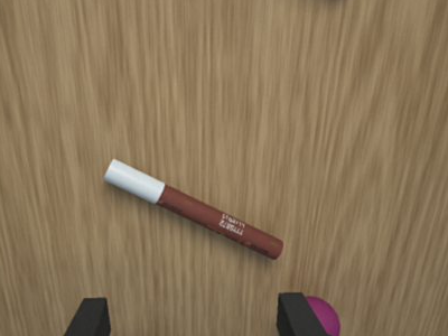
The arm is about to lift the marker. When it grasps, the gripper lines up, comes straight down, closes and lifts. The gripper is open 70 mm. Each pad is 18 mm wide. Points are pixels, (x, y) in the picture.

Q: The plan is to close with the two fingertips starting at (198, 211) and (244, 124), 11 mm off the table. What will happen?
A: A finger hits the marker on the way in.
